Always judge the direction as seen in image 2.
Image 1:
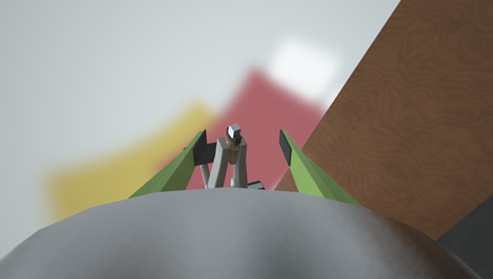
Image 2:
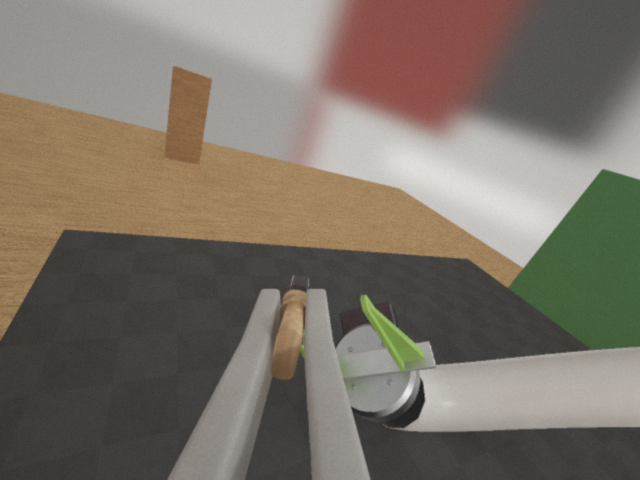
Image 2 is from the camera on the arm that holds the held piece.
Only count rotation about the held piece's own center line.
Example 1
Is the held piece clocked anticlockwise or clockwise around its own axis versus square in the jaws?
clockwise
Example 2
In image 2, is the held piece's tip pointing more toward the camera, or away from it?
away
